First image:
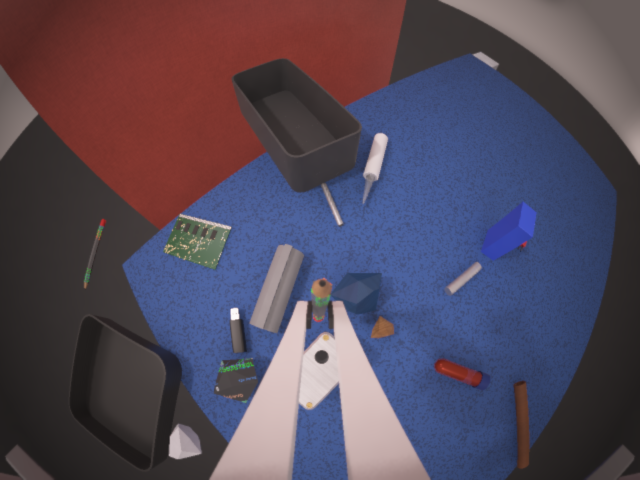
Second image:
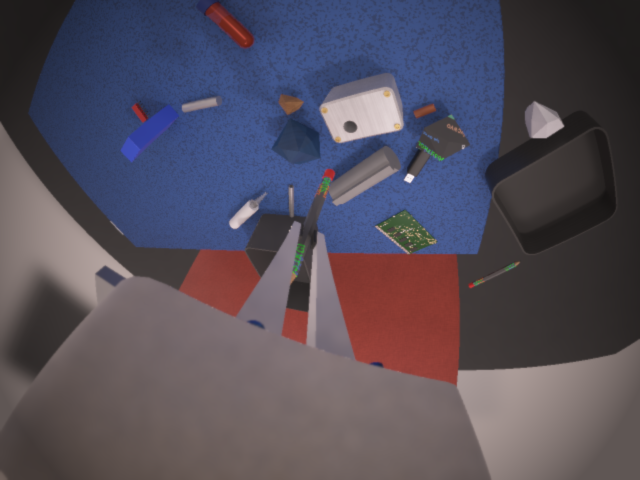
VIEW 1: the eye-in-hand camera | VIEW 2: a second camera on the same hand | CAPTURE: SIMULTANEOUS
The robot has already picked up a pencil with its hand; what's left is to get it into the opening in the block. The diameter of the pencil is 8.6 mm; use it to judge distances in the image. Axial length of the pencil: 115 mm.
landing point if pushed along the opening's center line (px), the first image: (318, 319)
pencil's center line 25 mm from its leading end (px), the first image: (318, 312)
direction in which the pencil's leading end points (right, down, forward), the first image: [-0.02, 0.39, 0.92]
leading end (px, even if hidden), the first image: (318, 316)
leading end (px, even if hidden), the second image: (330, 172)
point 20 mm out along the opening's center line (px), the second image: (346, 137)

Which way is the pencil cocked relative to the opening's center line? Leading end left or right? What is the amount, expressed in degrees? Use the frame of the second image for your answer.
1.3 degrees right

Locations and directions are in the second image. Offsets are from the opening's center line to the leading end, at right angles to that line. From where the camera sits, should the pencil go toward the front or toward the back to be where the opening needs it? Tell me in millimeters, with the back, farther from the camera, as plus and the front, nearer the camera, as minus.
-33.5 mm

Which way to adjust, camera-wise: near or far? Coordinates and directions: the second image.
Near.
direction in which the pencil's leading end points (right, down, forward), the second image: [0.26, -0.78, 0.57]
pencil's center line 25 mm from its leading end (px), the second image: (322, 190)
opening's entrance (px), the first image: (321, 357)
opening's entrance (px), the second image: (350, 127)
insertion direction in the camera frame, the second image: [0.24, -0.78, 0.59]
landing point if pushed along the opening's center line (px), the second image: (336, 154)

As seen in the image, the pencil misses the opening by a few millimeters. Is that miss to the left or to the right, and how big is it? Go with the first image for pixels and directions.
To the left, 2.5 mm
